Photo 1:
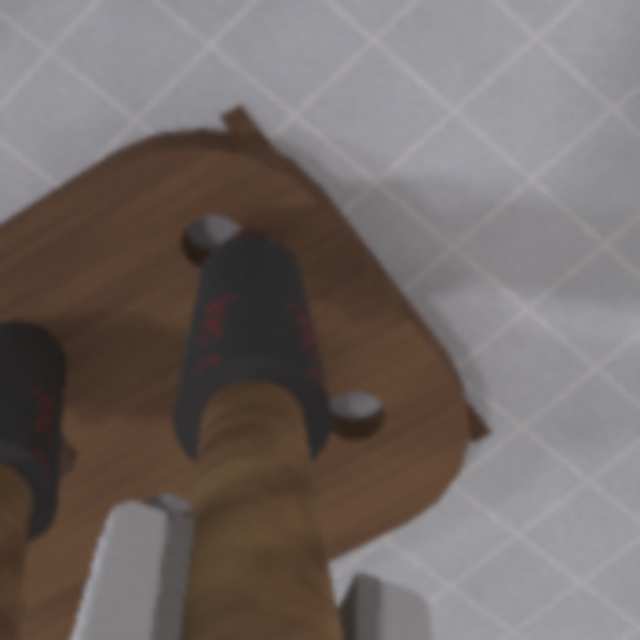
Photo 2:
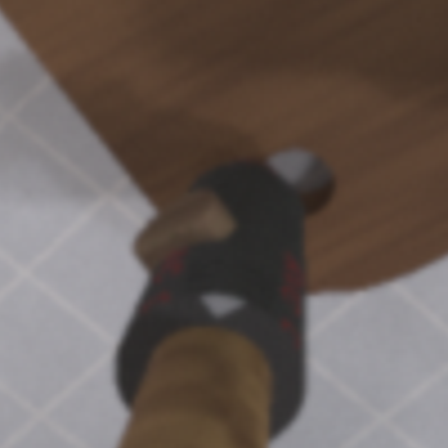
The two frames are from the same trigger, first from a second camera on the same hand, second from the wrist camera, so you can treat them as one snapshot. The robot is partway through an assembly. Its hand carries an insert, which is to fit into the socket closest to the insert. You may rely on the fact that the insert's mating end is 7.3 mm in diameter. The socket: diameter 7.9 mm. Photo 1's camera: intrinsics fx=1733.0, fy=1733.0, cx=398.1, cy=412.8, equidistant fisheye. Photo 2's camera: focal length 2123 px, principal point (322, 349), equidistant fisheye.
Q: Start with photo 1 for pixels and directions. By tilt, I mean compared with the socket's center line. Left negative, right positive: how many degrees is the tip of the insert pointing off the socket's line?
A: -2.8°

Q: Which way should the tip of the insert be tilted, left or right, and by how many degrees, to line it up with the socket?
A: Right, 2.8 degrees

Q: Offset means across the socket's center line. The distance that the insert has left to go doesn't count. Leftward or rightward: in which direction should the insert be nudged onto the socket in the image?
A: Leftward

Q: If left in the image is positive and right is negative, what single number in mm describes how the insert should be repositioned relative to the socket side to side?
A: +4.6 mm
